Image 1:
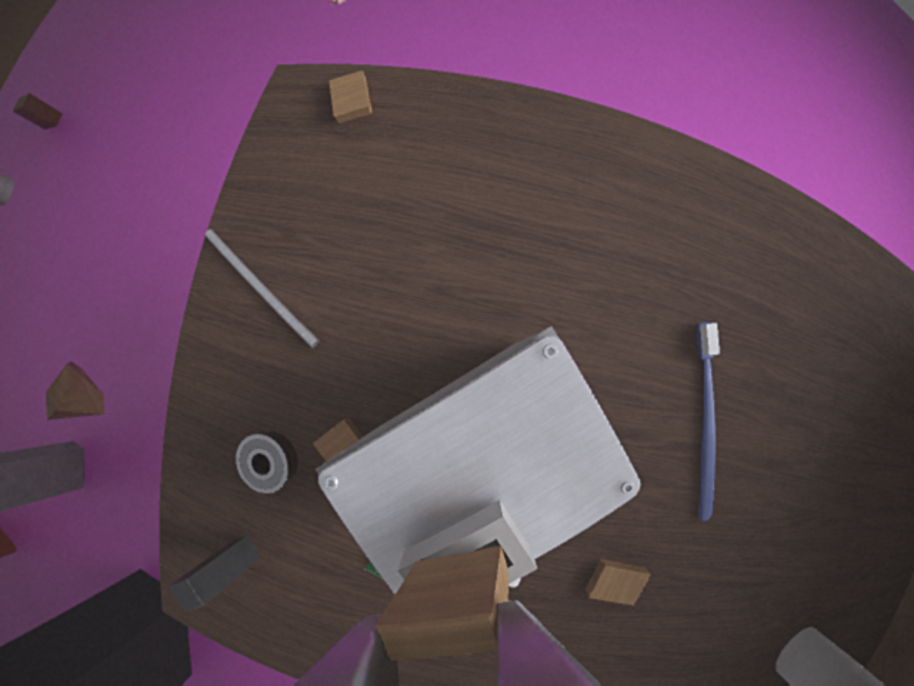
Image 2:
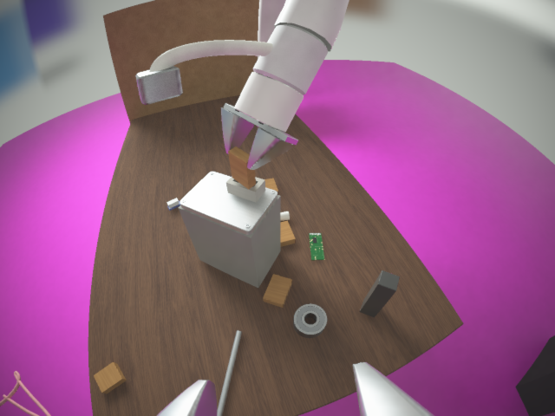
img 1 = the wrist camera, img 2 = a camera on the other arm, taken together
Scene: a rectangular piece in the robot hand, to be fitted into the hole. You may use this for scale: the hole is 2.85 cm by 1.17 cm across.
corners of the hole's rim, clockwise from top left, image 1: (420, 576), (496, 538), (514, 564), (439, 601)
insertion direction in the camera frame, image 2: [0.01, 0.70, 0.71]
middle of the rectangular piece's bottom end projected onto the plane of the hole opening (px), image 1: (462, 565)
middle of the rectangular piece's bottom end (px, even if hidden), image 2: (243, 181)
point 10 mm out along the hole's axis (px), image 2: (244, 174)
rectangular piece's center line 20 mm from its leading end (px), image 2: (242, 168)
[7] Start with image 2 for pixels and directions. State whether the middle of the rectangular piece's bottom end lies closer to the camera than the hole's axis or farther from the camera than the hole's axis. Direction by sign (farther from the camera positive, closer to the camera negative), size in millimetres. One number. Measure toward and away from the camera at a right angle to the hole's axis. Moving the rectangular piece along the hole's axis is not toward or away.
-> -2
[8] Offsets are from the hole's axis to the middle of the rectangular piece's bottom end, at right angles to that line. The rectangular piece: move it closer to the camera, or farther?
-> Farther
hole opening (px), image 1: (467, 571)
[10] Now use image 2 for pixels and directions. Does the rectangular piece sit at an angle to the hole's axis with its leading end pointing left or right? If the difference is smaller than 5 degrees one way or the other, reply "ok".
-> ok
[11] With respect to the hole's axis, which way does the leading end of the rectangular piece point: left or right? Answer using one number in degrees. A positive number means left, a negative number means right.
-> 0.3
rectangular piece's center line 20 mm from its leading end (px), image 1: (452, 598)
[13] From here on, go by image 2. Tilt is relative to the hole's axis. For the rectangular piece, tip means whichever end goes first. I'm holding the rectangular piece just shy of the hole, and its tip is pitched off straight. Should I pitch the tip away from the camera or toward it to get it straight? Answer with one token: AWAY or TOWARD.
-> TOWARD
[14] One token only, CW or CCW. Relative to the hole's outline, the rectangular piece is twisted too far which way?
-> CW
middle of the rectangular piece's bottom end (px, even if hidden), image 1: (462, 568)
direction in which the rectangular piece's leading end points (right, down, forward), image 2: [-0.02, 0.61, 0.79]
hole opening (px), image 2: (245, 181)
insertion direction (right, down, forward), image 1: [0.07, 0.05, 1.00]
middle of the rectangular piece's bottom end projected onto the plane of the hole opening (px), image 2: (244, 182)
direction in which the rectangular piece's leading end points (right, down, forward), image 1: [0.19, 0.09, 0.98]
